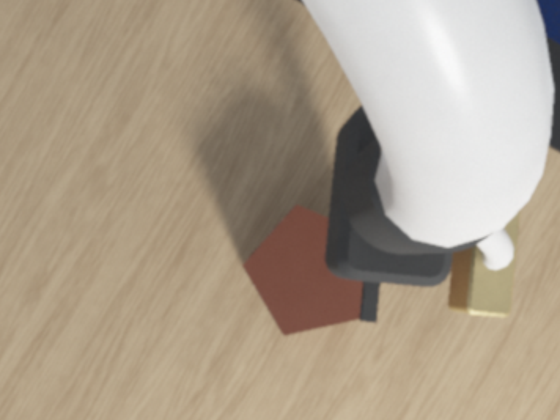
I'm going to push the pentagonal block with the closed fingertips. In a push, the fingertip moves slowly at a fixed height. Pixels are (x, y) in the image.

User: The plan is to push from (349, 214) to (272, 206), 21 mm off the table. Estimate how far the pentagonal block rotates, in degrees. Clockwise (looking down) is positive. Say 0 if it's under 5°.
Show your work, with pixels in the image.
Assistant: In the image, it goes mostly left.
The center of mass is at (308, 271).
The push's line passes above the center of mass.
Pushing left, above the center of mass, turns it counterclockwise.
Answer: -14
